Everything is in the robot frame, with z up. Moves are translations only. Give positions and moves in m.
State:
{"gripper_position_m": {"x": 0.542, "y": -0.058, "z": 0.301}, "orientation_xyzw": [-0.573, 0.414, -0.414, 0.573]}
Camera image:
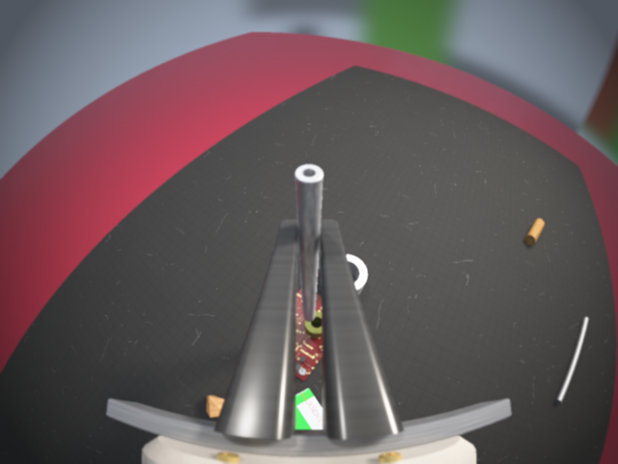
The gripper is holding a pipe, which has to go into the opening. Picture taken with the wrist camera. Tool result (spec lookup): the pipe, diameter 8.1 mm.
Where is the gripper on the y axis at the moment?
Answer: -0.058 m
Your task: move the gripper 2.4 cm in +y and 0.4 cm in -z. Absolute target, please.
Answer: {"x": 0.542, "y": -0.034, "z": 0.297}
